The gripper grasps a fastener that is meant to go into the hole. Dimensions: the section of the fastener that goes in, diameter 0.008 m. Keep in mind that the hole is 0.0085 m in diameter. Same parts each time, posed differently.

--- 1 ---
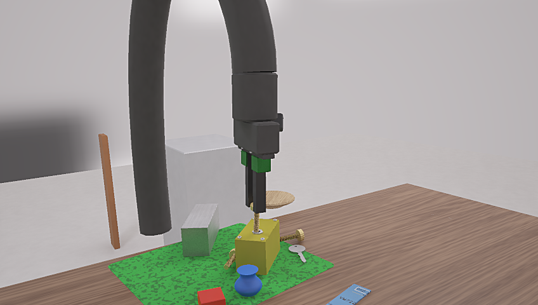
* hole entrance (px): (257, 231)
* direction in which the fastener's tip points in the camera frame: [-0.05, 0.94, 0.35]

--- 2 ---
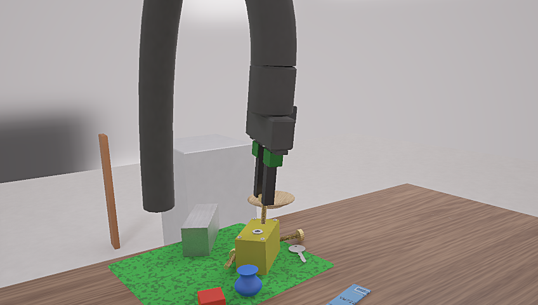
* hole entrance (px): (257, 231)
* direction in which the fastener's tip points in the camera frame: [-0.07, 0.96, 0.27]

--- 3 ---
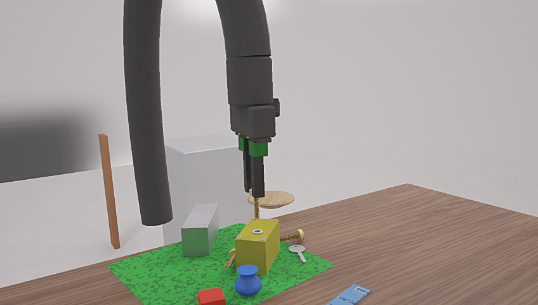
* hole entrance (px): (257, 231)
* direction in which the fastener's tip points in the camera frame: [0.03, 0.98, 0.20]

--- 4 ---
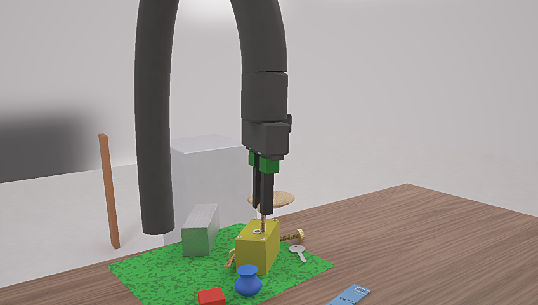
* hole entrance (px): (257, 231)
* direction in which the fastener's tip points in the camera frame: [-0.06, 0.93, 0.36]

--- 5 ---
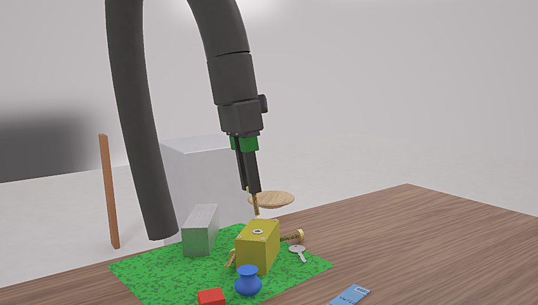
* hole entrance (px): (257, 231)
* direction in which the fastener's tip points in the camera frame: [0.16, 0.98, 0.15]

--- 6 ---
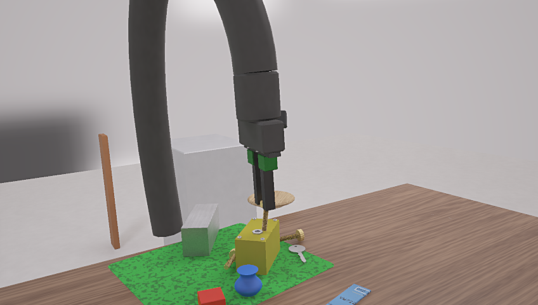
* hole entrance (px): (257, 231)
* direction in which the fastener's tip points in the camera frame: [-0.10, 0.98, 0.15]

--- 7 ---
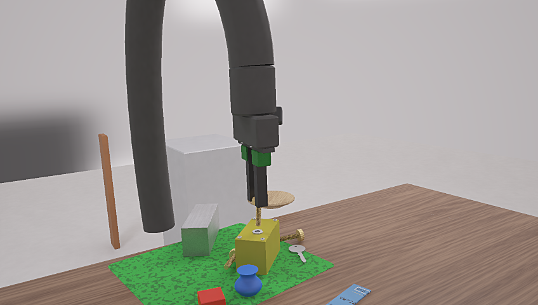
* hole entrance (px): (257, 231)
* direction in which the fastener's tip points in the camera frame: [-0.04, 0.93, 0.35]
